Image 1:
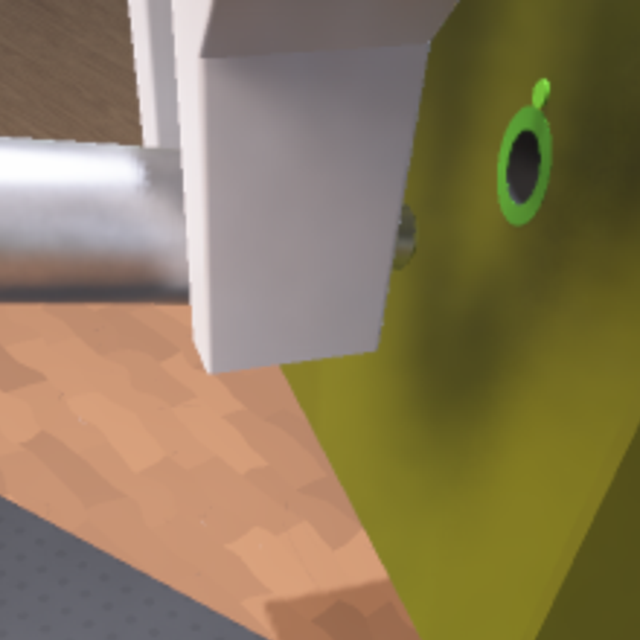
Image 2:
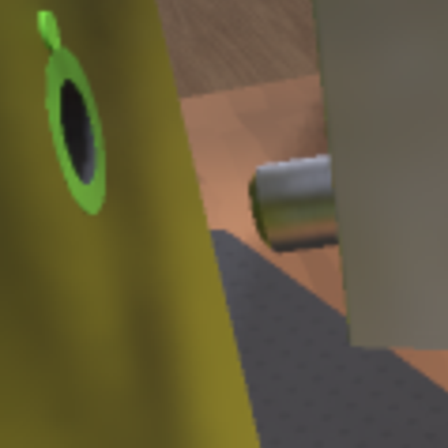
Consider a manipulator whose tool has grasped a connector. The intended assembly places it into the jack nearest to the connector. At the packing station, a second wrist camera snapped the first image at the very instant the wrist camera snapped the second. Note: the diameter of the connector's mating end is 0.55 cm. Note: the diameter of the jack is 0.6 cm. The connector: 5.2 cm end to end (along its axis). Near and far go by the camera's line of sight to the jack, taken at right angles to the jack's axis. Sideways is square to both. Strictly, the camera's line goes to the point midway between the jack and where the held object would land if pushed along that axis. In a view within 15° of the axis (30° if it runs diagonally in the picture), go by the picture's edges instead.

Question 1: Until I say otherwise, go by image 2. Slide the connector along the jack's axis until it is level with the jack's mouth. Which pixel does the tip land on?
[104, 212]

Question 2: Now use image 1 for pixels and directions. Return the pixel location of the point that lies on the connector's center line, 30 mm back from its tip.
[94, 227]

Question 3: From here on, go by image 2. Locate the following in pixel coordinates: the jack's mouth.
[77, 133]

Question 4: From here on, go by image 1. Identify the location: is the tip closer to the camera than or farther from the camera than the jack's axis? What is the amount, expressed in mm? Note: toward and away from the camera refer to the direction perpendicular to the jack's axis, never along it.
farther, 1.8 mm

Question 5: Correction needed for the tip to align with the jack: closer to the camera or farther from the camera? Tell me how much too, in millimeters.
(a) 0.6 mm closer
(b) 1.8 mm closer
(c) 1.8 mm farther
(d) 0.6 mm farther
b

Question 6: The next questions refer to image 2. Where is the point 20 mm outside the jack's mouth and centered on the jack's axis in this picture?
[378, 131]

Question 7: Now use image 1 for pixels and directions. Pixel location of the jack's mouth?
[523, 167]

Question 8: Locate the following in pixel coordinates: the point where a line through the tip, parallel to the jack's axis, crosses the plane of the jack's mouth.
[508, 229]

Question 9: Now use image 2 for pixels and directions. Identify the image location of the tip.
[257, 211]

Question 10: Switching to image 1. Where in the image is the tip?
[408, 237]

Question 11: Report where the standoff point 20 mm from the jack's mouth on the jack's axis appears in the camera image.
[323, 179]

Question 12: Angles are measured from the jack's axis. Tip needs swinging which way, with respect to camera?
Toward the camera.

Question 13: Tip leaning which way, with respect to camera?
Away from the camera.

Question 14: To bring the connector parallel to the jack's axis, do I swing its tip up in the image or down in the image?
up

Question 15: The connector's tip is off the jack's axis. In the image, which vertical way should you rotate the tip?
Up

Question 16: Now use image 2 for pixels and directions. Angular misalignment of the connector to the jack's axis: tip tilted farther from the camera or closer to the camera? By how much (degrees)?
farther, 1°
